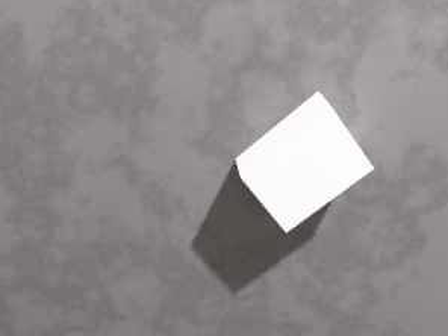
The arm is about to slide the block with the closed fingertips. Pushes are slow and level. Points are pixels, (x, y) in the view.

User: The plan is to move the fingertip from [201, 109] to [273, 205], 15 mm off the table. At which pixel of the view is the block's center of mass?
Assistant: [302, 163]

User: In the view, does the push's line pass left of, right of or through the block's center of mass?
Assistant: Left of it

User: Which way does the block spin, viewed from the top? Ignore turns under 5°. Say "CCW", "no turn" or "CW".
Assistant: CCW
